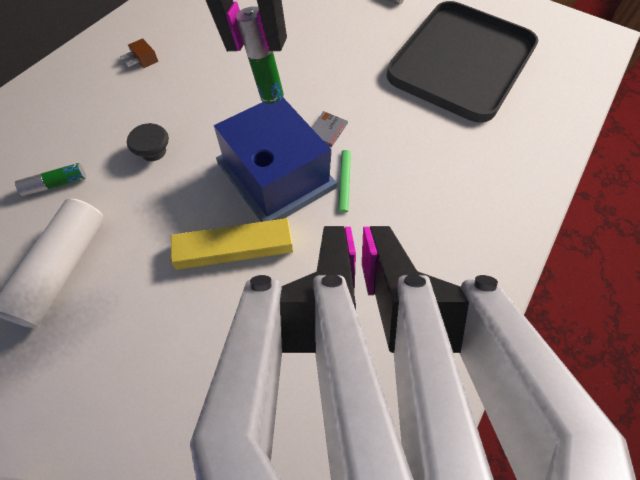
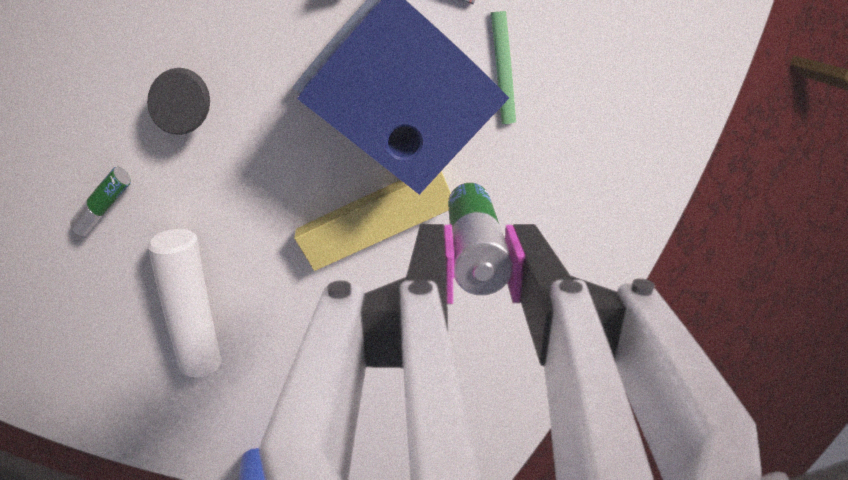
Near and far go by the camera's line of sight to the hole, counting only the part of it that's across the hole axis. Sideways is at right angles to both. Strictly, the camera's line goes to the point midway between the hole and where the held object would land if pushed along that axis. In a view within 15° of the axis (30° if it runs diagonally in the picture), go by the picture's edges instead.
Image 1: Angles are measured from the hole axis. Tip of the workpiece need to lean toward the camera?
No
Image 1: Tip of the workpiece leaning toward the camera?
Yes
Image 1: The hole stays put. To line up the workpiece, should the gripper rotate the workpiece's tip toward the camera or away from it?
Rotate the tip 7.2° away from the camera.
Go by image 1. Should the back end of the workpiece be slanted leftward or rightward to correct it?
It should be slanted rightward.
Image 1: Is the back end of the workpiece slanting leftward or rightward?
It slants leftward.
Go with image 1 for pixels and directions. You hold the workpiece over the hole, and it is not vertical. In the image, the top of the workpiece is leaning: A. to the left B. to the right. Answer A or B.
A
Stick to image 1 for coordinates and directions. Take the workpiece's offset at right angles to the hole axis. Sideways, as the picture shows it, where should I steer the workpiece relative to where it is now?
Further left
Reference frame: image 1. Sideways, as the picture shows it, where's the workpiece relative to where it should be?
Too far right
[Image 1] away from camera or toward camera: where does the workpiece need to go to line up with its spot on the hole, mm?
away from camera, 8.5 mm
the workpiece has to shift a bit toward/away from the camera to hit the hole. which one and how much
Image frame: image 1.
away, 8.5 mm
